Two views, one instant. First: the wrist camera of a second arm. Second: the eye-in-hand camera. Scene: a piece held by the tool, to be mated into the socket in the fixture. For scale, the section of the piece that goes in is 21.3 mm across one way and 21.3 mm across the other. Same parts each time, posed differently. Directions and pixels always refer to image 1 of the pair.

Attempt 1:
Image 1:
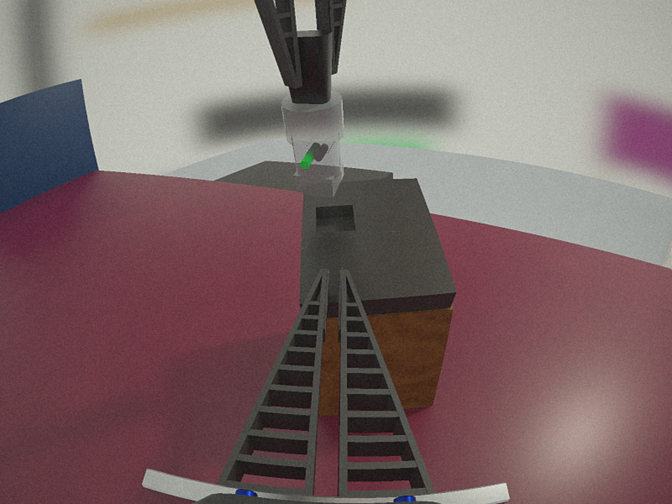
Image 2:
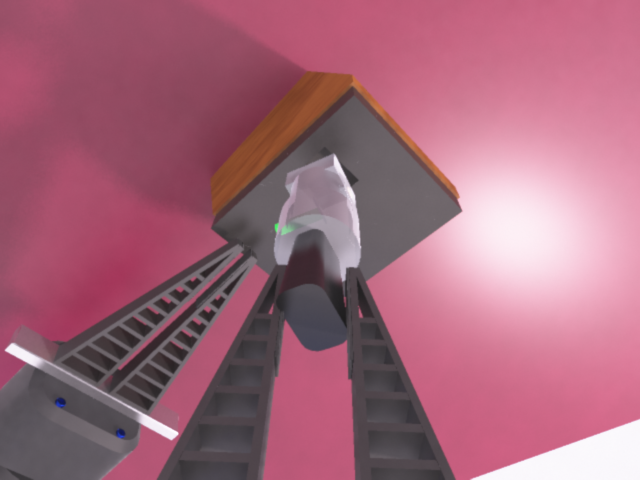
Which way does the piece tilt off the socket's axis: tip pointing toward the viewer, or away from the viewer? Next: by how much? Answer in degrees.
0°
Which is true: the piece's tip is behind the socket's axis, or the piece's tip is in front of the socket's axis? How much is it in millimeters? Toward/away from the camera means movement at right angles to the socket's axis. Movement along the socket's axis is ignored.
6 mm behind
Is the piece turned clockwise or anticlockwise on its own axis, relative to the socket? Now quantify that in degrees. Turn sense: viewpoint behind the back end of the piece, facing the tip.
19° clockwise
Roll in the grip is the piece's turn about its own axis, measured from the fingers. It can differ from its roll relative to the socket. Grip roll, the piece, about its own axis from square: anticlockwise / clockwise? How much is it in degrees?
27° anticlockwise
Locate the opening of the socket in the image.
(334, 218)
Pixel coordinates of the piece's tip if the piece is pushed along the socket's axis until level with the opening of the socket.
(323, 213)
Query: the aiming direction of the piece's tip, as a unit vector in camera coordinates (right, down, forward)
[0.06, 0.67, 0.74]

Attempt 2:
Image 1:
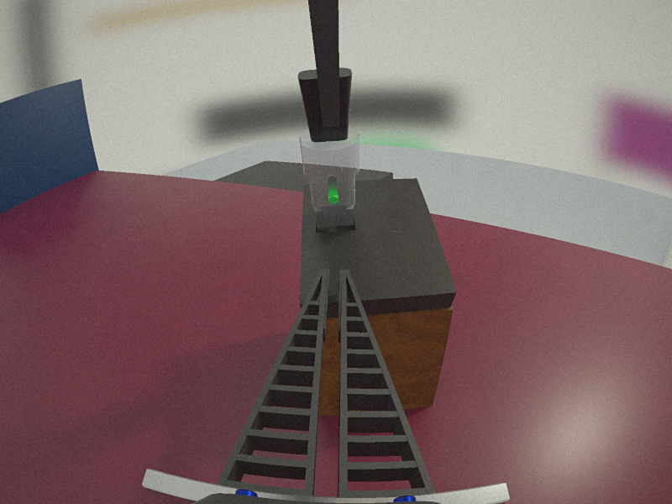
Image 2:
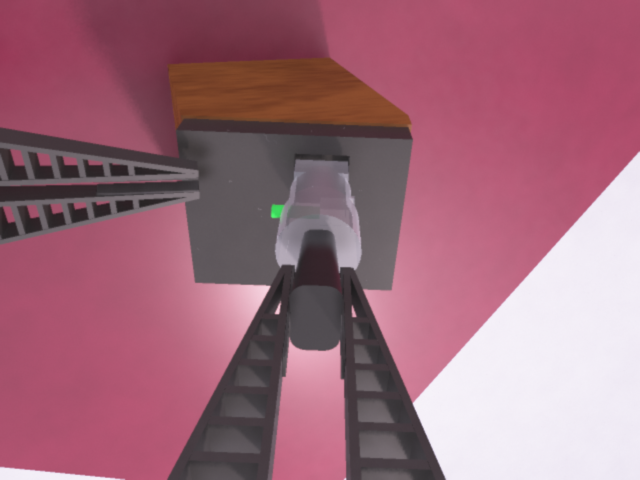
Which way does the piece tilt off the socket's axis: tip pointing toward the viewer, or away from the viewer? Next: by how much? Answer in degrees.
0°
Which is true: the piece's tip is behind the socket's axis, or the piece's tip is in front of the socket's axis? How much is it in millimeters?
0 mm
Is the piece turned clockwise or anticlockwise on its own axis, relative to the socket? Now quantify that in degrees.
0°
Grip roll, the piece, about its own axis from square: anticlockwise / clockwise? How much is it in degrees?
0°
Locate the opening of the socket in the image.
(334, 218)
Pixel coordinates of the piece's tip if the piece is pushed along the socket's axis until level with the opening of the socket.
(334, 218)
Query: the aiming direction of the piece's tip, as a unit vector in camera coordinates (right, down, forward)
[0.05, 0.67, 0.74]

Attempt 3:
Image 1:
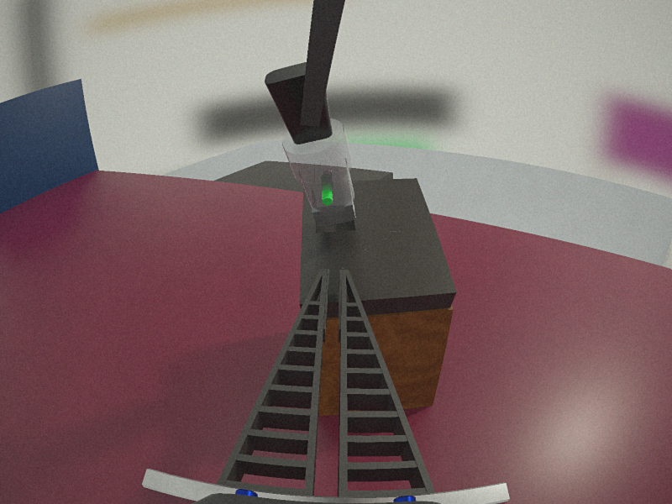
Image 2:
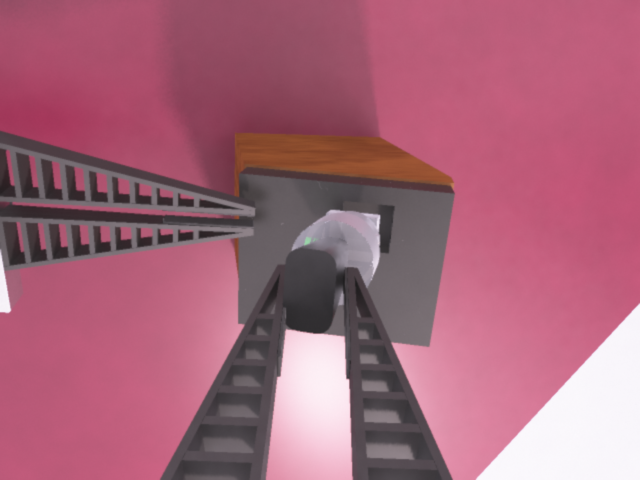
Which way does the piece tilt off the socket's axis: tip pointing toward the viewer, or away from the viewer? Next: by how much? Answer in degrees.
6° away
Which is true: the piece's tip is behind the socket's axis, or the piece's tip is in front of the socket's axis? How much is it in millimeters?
5 mm in front
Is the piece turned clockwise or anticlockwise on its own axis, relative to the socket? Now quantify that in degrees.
1° anticlockwise
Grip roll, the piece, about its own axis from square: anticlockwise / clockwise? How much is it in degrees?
2° clockwise
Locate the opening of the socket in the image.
(334, 218)
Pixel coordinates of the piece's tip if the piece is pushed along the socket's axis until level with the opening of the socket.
(336, 224)
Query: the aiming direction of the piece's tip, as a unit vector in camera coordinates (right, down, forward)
[0.20, 0.58, 0.79]

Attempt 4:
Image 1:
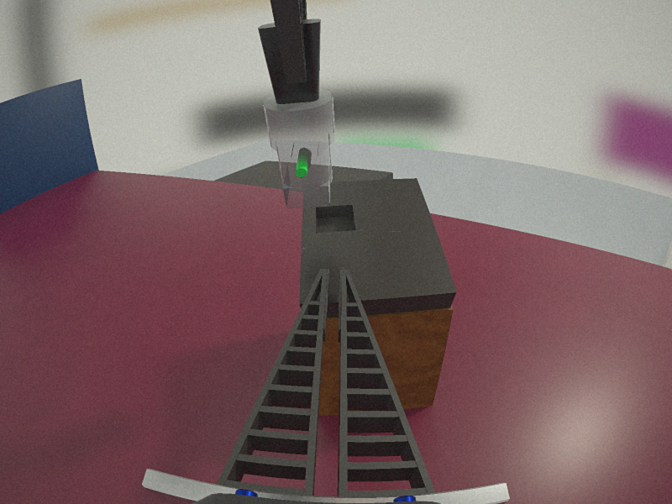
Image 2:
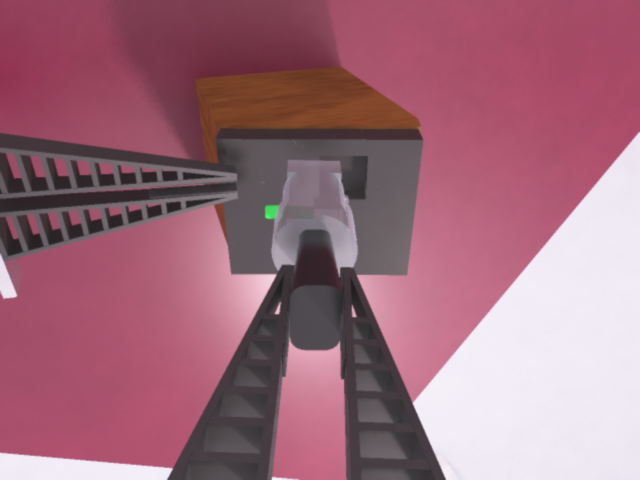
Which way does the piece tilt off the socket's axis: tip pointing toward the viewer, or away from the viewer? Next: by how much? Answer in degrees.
1° toward
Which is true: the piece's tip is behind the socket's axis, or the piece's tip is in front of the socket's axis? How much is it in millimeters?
13 mm in front
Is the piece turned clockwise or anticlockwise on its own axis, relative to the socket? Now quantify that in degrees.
2° clockwise
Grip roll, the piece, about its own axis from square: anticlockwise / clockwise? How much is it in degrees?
0°
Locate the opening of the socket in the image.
(334, 218)
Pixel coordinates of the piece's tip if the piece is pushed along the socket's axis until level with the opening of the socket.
(314, 236)
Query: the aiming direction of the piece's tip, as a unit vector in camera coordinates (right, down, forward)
[0.05, 0.69, 0.72]

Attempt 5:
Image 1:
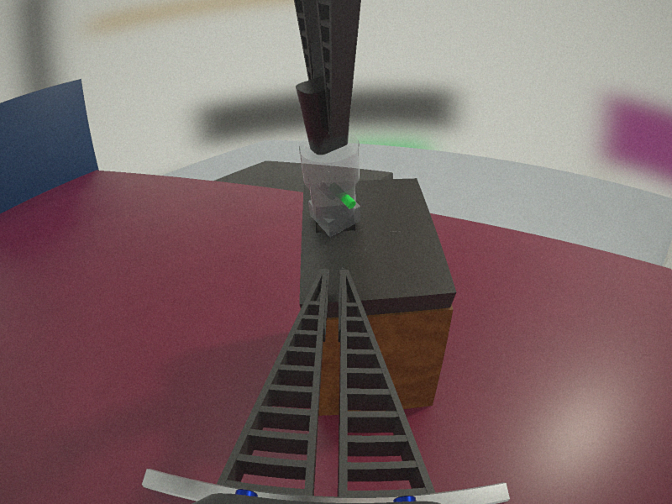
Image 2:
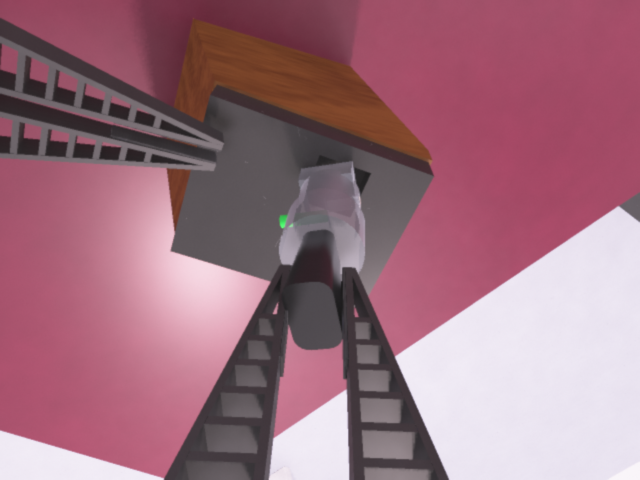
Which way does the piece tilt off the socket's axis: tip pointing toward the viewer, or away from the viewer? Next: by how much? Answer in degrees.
4° away
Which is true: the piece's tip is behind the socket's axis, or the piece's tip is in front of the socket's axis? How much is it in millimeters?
2 mm in front
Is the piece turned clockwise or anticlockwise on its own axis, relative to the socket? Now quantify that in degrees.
31° anticlockwise
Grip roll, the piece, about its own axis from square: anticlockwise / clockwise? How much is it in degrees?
13° anticlockwise
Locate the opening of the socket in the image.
(334, 218)
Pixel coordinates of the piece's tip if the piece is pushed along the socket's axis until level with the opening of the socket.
(335, 220)
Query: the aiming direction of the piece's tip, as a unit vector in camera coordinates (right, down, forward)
[0.05, 0.62, 0.78]

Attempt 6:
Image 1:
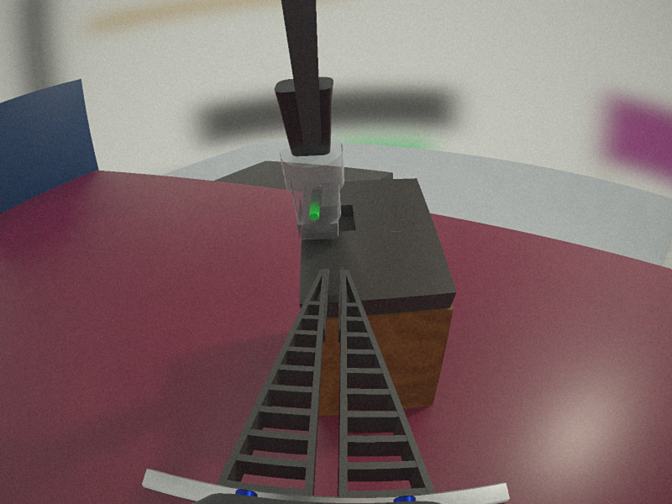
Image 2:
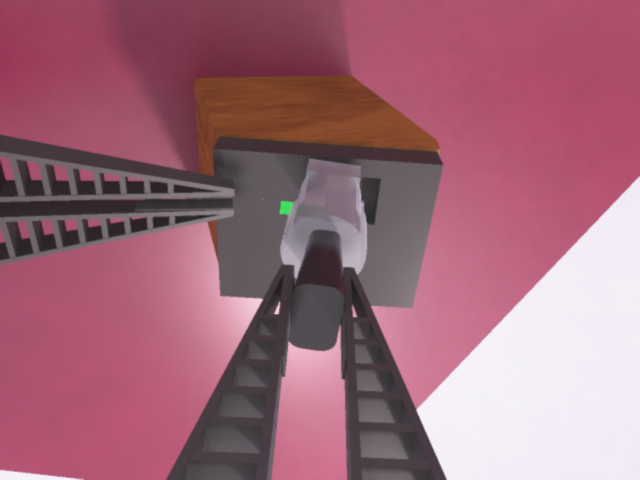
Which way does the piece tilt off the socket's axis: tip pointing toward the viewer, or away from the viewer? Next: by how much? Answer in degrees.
3° away
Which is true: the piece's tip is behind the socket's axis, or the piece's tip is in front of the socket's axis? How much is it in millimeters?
9 mm in front
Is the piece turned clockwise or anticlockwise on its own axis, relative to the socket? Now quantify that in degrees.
3° clockwise
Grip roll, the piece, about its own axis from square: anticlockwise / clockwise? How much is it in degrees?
5° clockwise
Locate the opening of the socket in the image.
(334, 218)
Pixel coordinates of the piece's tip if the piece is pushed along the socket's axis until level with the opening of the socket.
(320, 230)
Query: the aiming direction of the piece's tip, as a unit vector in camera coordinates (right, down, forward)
[0.05, 0.63, 0.78]
